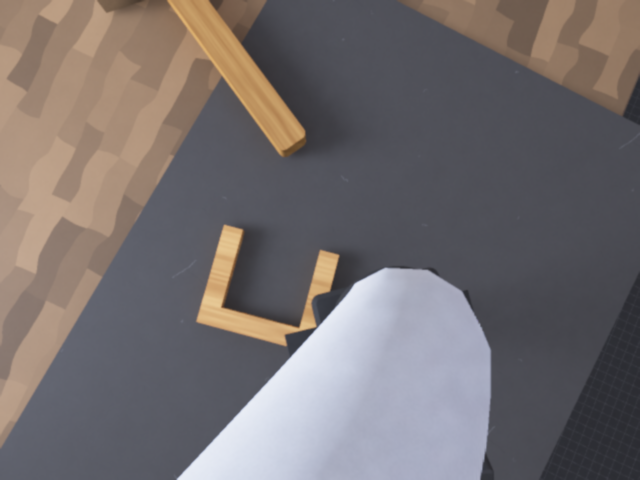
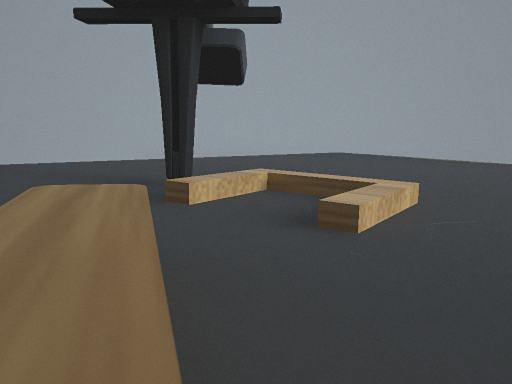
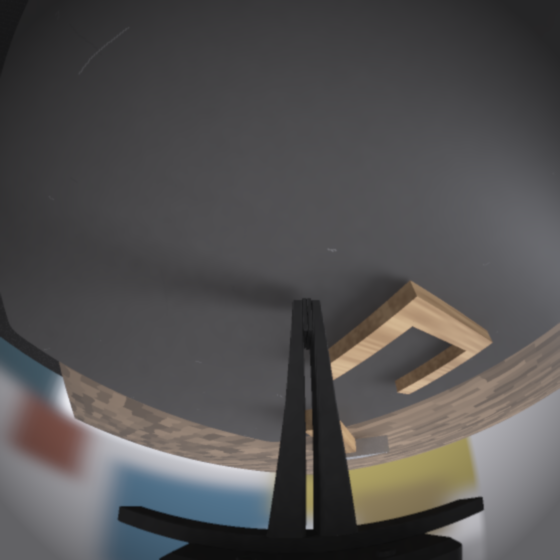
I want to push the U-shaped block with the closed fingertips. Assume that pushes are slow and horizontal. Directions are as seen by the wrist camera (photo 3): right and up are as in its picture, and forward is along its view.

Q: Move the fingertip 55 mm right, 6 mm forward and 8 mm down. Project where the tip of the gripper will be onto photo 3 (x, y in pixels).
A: [406, 320]

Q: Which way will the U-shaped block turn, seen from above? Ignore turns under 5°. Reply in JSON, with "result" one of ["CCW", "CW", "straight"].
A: {"result": "CW"}
